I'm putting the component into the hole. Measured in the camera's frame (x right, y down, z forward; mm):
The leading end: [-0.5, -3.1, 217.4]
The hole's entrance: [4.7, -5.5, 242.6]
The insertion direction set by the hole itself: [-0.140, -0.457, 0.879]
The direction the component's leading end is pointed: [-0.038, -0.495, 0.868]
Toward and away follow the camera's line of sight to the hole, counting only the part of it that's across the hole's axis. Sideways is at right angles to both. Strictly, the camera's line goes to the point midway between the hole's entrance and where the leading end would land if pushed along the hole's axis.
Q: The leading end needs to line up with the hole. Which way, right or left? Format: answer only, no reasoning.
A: Right
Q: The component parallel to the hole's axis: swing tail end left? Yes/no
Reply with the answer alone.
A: No
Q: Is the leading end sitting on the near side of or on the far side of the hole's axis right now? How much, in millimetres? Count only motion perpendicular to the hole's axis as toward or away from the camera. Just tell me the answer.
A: Near side, 12 mm
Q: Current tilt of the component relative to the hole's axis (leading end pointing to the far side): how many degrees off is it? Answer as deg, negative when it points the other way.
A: 0
